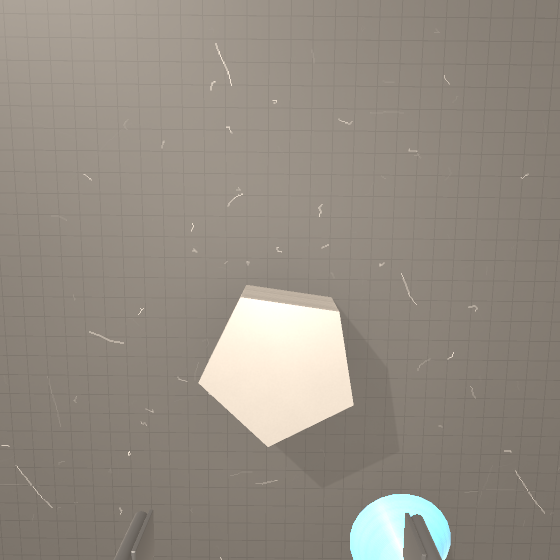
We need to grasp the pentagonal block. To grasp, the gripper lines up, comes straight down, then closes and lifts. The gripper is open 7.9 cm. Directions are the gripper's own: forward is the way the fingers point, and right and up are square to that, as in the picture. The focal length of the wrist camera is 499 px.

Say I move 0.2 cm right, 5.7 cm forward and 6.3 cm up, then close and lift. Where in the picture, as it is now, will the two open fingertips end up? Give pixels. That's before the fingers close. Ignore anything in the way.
[190, 301] and [382, 303]

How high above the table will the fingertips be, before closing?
1.0 cm

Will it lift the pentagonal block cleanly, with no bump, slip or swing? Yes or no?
Yes
